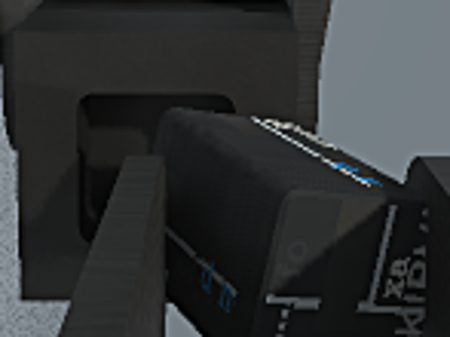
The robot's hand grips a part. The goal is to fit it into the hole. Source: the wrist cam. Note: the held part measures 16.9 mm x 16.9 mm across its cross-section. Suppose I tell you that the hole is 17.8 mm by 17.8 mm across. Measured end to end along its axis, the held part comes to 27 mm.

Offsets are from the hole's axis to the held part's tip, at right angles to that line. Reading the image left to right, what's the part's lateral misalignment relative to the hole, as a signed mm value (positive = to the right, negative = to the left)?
+7 mm
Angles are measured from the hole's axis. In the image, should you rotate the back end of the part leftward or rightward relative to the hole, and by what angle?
Leftward, 25°
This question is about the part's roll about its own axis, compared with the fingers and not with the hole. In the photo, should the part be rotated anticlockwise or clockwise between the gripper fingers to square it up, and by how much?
It should be rotated 14° anticlockwise between the fingers.
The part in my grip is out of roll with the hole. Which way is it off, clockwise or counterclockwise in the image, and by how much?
Clockwise, by 14°.
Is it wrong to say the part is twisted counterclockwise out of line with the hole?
Yes
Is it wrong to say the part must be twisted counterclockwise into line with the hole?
No
